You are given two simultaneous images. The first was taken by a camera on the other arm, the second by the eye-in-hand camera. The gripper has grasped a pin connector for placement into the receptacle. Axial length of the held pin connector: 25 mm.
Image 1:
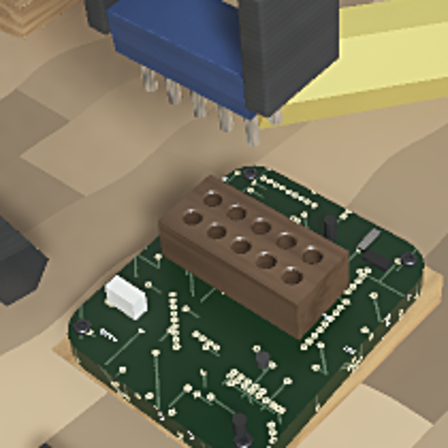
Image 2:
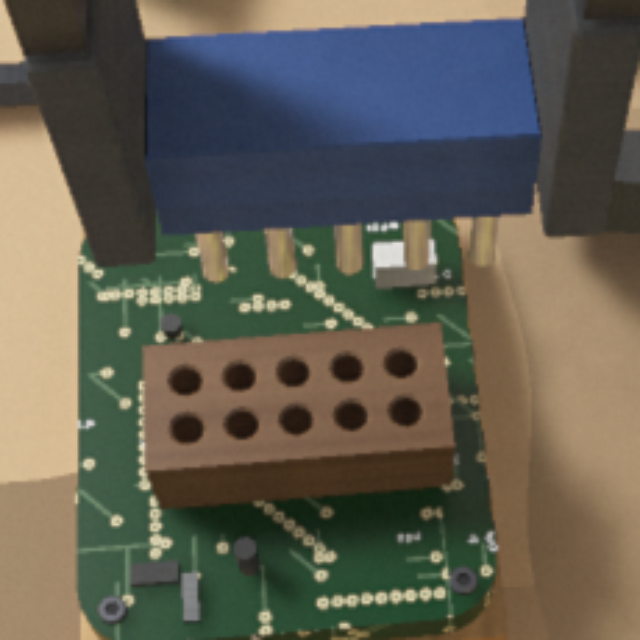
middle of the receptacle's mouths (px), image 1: (251, 235)
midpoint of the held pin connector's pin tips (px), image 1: (212, 103)
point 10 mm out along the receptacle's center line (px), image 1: (248, 208)
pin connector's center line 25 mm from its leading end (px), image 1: (197, 21)
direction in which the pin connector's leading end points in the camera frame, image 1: [0.15, 0.73, 0.66]
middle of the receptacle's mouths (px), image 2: (295, 395)
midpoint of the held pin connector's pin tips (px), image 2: (347, 236)
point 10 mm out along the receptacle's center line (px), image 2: (290, 361)
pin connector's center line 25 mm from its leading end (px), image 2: (339, 86)
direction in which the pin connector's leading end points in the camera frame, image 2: [0.01, 0.45, 0.89]
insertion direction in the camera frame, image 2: [0.02, 0.39, 0.92]
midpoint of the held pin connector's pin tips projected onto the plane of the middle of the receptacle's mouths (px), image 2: (359, 392)
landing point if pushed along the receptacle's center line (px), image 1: (223, 218)
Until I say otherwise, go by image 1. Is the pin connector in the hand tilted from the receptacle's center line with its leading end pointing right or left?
right
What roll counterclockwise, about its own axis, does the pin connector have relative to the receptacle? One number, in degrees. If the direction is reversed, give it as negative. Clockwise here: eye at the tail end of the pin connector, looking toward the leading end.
-0.9
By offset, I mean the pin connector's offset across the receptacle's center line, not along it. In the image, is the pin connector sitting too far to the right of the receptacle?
No
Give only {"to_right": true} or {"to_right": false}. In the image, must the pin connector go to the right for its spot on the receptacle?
{"to_right": true}
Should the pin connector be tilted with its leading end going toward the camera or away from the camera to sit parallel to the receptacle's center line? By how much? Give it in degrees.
toward, 2.1°
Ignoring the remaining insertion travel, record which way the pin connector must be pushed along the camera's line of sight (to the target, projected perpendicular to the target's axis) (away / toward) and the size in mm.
Toward, 6.7 mm
